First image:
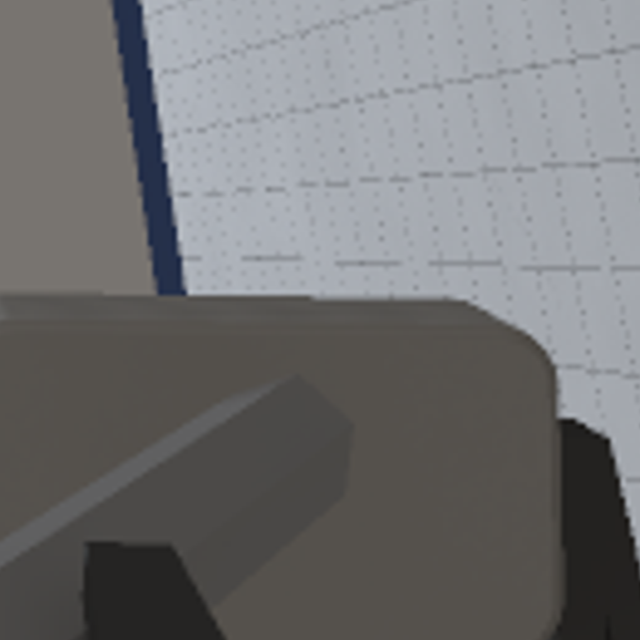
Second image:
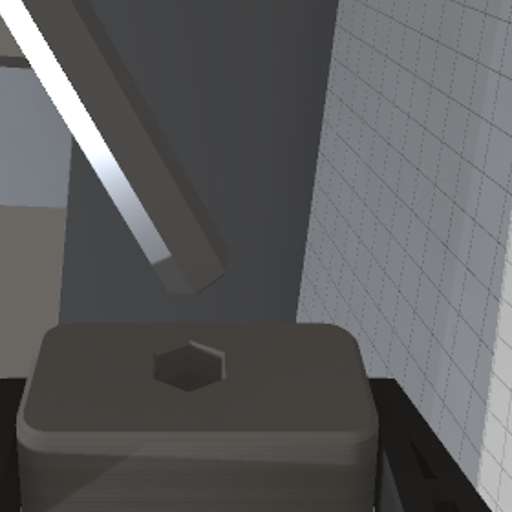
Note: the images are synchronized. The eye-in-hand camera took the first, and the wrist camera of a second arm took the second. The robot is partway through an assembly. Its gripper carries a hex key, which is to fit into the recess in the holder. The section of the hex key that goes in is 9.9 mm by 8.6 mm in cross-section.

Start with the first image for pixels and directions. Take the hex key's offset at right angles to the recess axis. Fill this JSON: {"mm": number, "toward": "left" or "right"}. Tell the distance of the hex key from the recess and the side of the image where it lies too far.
{"mm": 2, "toward": "right"}
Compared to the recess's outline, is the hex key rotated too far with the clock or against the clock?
with
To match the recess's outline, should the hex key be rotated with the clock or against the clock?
against
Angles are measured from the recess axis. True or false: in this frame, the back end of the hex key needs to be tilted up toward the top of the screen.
True
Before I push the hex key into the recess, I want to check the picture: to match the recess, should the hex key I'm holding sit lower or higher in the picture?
lower
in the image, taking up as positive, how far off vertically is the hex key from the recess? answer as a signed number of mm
+4 mm
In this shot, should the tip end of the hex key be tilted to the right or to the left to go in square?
It should be tilted to the left.
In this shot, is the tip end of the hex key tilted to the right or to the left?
It's tilted to the right.
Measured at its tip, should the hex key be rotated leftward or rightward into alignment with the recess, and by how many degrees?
Leftward, 26°
